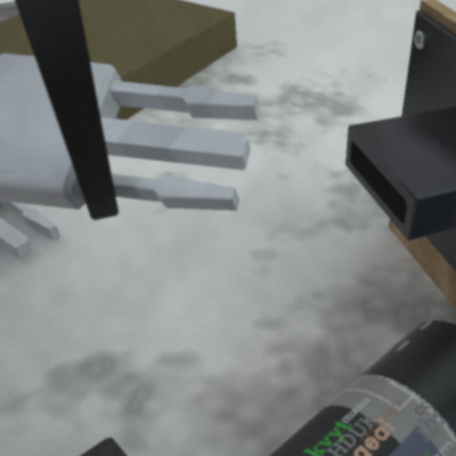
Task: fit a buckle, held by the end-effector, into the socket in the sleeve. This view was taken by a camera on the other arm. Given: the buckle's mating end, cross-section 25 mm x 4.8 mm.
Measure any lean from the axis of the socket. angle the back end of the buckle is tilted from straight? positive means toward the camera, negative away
-28.1°

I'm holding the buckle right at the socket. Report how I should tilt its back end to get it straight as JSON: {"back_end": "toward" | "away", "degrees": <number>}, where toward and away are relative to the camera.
{"back_end": "toward", "degrees": 28.1}

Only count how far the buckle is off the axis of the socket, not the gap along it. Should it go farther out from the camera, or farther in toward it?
Farther out from the camera, 9 mm.

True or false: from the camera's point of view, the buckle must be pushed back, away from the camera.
True

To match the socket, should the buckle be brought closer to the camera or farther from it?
Farther

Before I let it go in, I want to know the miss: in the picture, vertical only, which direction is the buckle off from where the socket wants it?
Up

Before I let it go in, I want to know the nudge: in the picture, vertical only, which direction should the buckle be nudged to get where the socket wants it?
Down

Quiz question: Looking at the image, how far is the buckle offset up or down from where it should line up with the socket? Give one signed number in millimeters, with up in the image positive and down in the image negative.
+11 mm

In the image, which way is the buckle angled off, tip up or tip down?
Tip down

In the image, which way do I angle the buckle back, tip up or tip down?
Tip up
